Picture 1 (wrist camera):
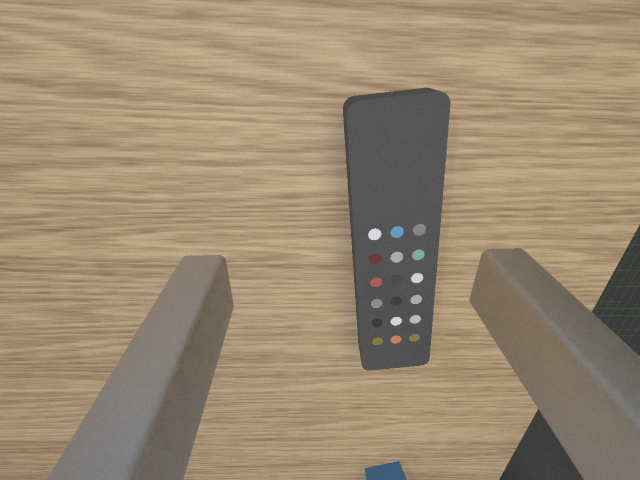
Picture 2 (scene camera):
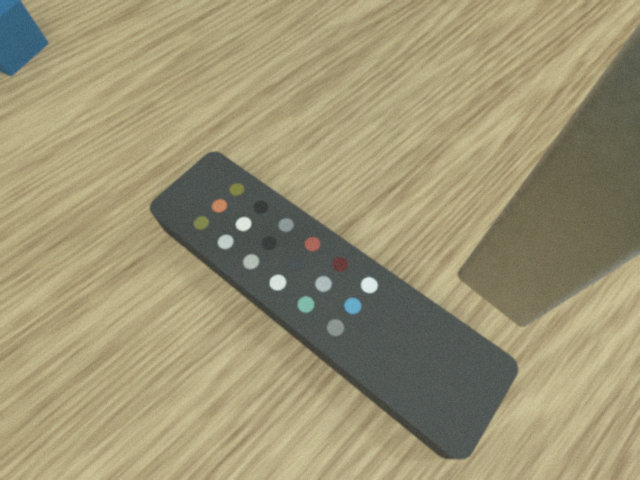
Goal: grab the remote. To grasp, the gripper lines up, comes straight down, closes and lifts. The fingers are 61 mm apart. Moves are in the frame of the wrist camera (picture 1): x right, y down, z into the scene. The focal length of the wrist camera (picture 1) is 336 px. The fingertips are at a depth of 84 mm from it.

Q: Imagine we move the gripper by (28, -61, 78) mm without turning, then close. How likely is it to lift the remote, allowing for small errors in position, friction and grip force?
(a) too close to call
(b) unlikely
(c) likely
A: c
